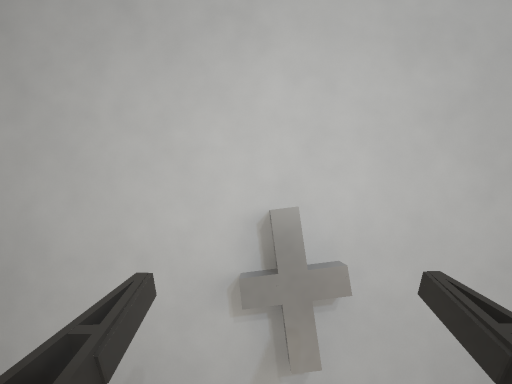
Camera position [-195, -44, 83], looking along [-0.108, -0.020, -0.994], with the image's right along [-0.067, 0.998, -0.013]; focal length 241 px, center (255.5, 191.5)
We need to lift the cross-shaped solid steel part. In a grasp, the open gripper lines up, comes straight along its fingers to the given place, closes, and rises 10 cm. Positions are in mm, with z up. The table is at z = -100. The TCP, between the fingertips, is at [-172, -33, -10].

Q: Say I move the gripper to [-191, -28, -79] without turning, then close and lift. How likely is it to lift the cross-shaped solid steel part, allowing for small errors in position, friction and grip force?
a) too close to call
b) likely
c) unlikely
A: a
